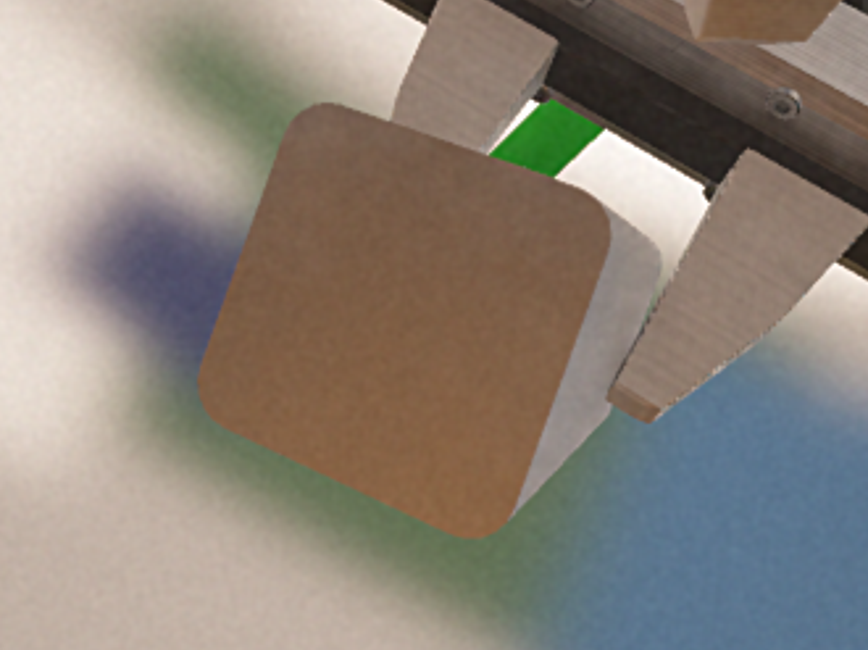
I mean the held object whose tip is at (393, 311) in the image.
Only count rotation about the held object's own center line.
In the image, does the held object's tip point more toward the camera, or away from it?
toward

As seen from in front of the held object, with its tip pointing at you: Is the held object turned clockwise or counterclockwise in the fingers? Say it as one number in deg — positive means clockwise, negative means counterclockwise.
-11

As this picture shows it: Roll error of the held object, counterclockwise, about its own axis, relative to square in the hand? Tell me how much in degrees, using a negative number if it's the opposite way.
11

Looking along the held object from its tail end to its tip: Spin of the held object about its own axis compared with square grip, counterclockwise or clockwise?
clockwise

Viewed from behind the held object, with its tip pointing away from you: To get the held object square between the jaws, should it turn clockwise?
no
